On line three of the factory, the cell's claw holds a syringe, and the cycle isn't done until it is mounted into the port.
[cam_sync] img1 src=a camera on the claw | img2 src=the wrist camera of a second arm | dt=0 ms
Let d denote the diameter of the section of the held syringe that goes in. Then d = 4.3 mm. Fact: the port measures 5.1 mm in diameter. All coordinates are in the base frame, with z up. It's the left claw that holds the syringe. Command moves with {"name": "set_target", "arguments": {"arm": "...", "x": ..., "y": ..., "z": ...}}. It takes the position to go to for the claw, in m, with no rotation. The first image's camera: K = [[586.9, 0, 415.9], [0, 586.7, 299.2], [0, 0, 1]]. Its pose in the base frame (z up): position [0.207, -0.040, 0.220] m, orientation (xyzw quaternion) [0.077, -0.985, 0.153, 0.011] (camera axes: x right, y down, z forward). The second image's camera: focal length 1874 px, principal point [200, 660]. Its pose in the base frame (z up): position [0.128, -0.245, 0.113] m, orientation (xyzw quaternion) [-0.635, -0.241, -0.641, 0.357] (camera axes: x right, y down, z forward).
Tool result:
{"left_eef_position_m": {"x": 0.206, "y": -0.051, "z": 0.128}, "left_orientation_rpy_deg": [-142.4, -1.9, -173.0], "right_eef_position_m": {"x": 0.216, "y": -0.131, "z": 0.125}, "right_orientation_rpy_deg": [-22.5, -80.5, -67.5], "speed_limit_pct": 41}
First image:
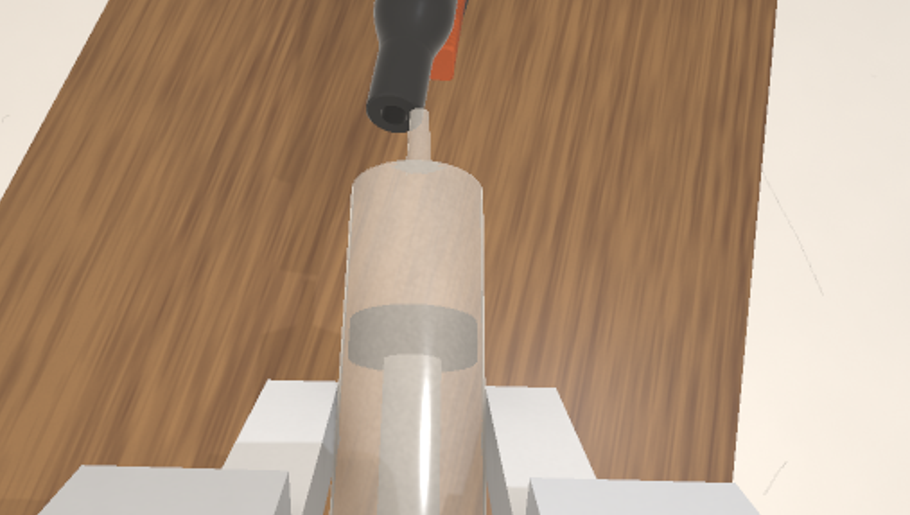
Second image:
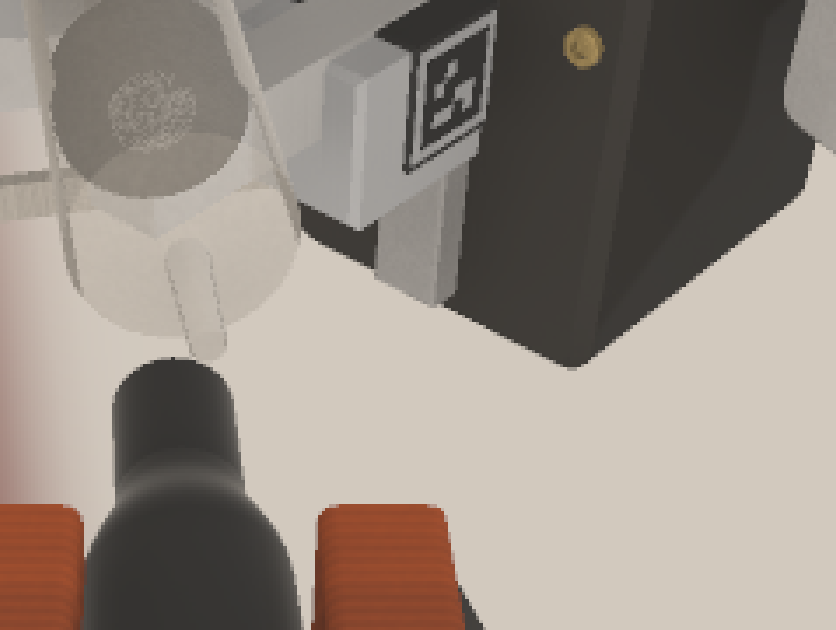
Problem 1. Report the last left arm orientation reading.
[-142.4, -1.9, -173.0]
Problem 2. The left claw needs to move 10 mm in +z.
{"name": "set_target", "arguments": {"arm": "left", "x": 0.206, "y": -0.051, "z": 0.138}}
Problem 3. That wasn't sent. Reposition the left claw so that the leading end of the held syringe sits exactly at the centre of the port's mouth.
{"name": "set_target", "arguments": {"arm": "left", "x": 0.211, "y": -0.053, "z": 0.124}}
